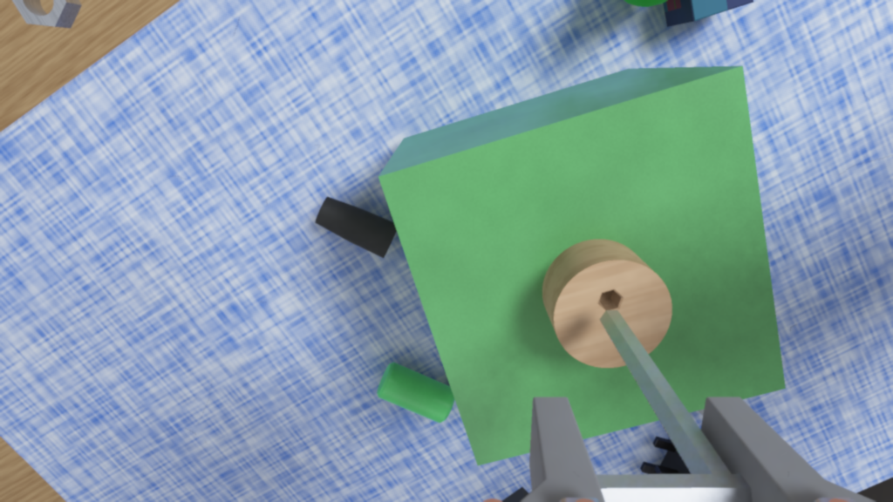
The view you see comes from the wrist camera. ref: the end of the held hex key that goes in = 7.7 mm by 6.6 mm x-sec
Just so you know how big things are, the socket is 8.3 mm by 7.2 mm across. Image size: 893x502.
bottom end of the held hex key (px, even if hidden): (610, 318)
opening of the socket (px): (610, 301)
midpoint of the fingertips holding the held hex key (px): (632, 432)
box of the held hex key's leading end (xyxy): [601, 310, 620, 326]
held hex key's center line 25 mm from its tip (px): (635, 357)
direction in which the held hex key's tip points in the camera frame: [-0.01, -0.33, 0.94]
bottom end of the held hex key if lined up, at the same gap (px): (620, 315)
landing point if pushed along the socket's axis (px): (600, 303)
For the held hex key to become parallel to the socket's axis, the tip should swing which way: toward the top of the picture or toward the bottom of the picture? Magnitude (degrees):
down, 1 degree
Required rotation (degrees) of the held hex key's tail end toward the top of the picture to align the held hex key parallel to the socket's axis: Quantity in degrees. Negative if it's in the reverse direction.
+1
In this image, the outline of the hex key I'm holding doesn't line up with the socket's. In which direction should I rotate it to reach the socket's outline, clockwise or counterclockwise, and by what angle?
Counterclockwise, 17°.
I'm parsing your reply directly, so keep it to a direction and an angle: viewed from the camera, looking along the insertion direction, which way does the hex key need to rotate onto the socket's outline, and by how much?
counterclockwise 17°
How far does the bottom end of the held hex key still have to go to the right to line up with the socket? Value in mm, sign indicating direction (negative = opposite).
+3.2
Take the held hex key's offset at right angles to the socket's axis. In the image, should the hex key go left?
No
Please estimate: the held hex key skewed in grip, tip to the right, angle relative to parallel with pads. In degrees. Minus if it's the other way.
0
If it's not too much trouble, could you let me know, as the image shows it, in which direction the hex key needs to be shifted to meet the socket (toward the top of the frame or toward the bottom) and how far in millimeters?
Toward the top of the frame, 1.0 mm
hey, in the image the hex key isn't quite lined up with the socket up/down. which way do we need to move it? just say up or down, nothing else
up
